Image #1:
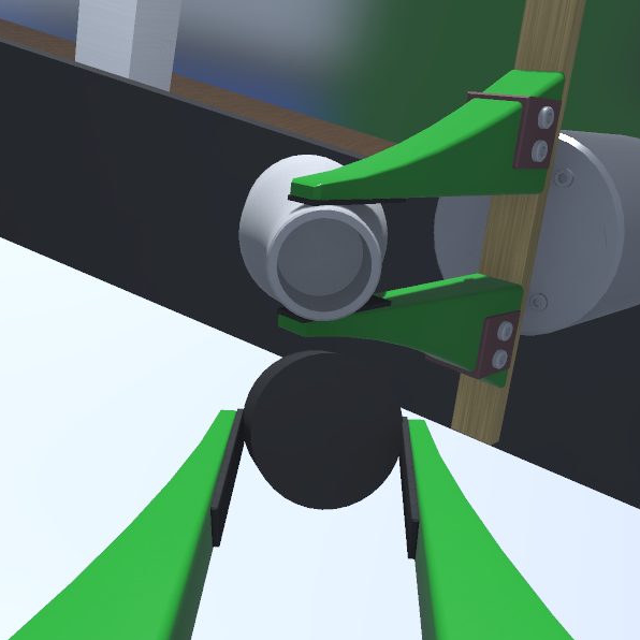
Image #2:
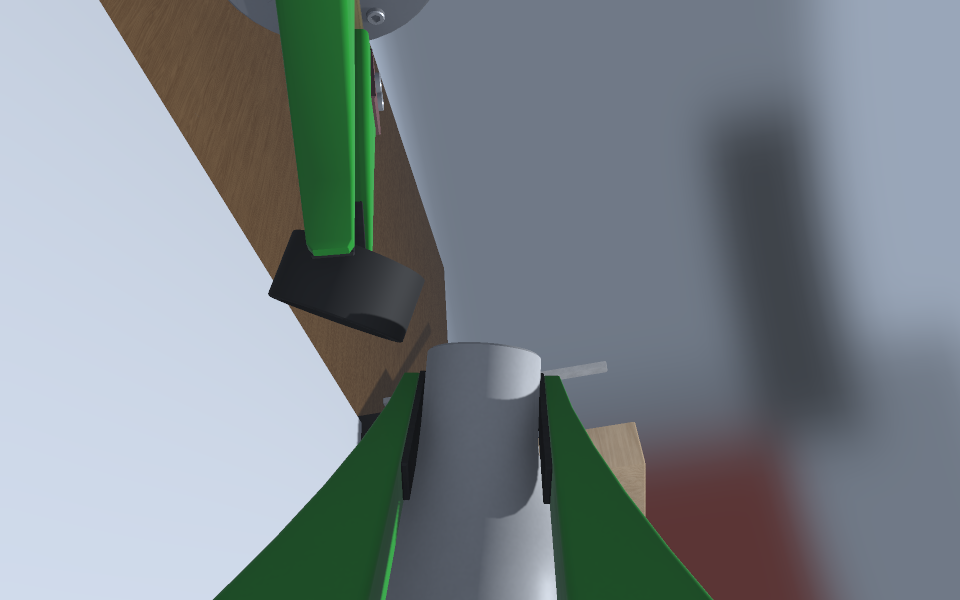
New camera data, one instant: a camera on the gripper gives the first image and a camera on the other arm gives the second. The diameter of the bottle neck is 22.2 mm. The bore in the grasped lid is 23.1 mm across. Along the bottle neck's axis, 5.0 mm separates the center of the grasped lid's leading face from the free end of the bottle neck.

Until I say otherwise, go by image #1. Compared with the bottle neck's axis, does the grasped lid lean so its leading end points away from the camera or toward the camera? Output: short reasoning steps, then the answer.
Leading end at (313, 421)
10 mm back along its center line: (324, 428)
If it were straight, that would be at (316, 442)
The difference has a component of 11.0 px toward the camera
At about 5.08 px/mm, that's 11.0 / 5.08 = 2.2 mm
Its rear end leans asin(2.2 / 10) = 13° that way, so its leading end points away from the camera
Answer: away

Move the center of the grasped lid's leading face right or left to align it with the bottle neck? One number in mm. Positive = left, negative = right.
-8.5

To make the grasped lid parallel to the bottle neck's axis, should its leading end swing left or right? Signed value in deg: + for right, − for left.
+12

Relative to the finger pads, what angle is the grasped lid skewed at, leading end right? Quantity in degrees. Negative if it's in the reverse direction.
-14

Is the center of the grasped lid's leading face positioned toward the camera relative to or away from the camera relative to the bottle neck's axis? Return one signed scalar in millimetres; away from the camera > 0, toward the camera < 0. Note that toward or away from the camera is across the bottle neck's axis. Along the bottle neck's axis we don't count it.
+28.6

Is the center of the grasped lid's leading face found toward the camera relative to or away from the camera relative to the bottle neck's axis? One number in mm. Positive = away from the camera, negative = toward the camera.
+28.6

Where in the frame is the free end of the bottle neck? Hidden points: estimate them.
(324, 265)

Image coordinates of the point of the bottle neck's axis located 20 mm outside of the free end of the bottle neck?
(332, 288)

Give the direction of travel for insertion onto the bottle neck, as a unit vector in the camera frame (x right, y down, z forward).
[-0.03, -0.26, 0.96]

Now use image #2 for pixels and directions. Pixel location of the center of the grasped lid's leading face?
(336, 319)

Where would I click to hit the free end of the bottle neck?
(484, 354)

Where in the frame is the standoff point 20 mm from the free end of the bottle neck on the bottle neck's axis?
(490, 258)

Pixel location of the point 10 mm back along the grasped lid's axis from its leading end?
(353, 273)

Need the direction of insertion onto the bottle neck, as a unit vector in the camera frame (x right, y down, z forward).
[-0.07, 0.96, -0.28]

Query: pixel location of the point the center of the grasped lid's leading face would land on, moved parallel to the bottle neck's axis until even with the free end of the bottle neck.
(332, 344)

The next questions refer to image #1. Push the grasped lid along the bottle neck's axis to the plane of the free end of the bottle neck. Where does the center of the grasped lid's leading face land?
(311, 411)

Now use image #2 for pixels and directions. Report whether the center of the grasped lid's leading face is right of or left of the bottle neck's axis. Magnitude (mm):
left, 29.6 mm

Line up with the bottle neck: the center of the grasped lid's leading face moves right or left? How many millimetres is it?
right, 29.6 mm
